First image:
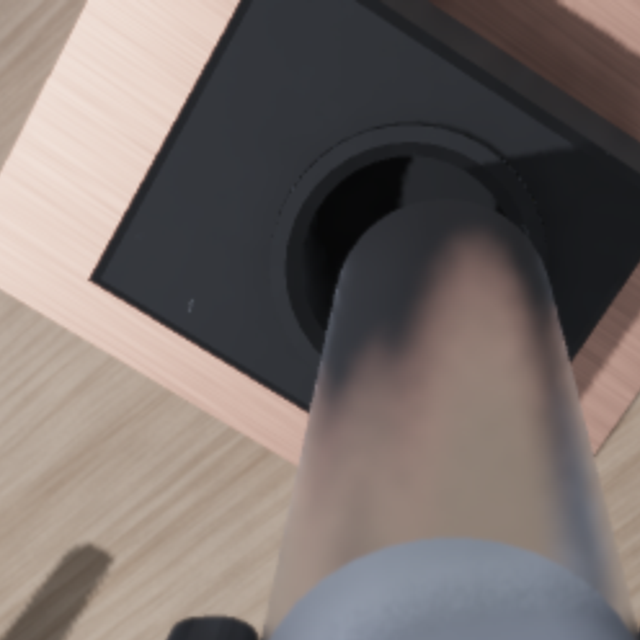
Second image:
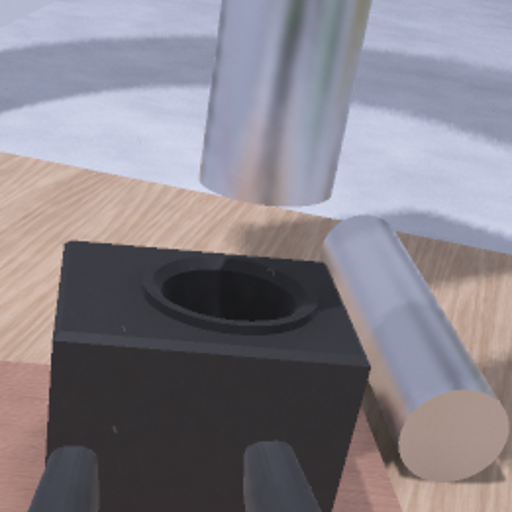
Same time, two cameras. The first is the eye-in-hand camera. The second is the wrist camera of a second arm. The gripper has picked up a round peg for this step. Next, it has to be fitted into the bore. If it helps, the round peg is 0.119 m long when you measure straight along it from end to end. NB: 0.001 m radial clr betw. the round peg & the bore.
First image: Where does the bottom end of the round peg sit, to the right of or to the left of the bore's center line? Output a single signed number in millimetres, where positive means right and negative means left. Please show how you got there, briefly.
Tip at (442, 310), bore at (408, 270)
Gap along the axis ≈ 20.6 mm
Pushed straight in, it lands at (441, 272)
Its miss has a component of 33.4 px right
Scale that way ≈ 7.75 px/mm
Offset = 33.4 / 7.75 = 4.3 mm
Final answer: 4.3
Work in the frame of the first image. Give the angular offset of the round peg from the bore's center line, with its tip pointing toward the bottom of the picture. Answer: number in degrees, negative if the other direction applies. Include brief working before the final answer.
Tip at (442, 310)
50 mm back along its center line: (444, 428)
If it were straight, that would be at (445, 436)
The difference has a component of 7.9 px toward the top of the picture
At about 10.13 px/mm, that's 7.9 / 10.13 = 0.8 mm
Its back end leans asin(0.8 / 50) = 1° that way, so its tip points toward the bottom of the picture
Final answer: 1
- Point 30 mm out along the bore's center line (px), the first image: (405, 328)
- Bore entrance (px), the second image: (229, 287)
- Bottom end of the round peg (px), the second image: (265, 184)
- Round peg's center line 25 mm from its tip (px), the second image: (288, 44)
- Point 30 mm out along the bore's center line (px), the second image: (255, 135)
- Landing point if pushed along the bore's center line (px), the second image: (247, 284)
